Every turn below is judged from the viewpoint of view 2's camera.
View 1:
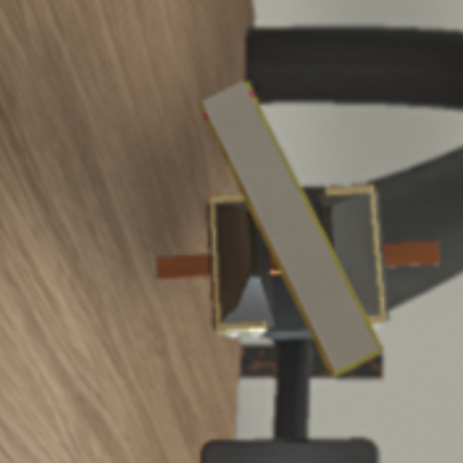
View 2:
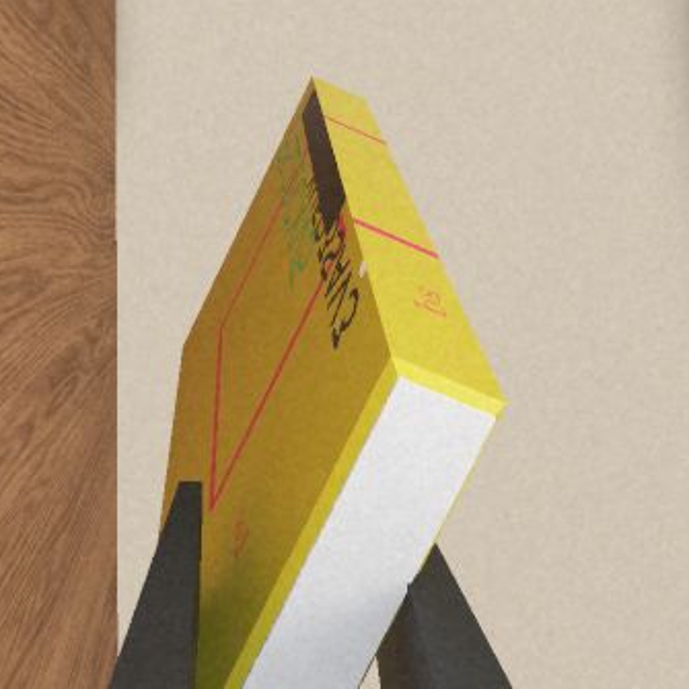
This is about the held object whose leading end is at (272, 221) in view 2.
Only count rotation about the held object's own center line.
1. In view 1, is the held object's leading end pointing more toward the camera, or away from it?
Toward
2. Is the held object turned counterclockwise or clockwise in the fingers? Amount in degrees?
Clockwise, 23 deg
